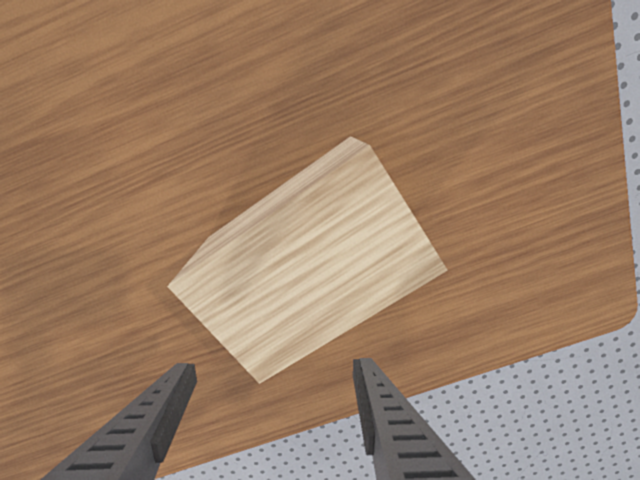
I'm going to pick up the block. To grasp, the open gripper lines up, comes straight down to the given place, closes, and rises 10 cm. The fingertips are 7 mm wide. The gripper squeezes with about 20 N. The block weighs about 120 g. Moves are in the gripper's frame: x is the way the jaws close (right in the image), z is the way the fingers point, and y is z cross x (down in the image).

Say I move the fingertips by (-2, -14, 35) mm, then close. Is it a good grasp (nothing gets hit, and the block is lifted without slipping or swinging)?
No.

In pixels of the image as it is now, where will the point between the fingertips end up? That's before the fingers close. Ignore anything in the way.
(276, 283)

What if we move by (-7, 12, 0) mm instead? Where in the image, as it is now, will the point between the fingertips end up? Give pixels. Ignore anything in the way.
(257, 398)

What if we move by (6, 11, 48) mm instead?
(297, 319)

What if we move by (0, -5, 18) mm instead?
(278, 325)

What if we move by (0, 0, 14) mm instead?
(278, 343)

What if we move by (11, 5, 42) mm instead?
(308, 314)

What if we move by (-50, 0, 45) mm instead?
(170, 304)

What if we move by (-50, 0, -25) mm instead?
(71, 442)
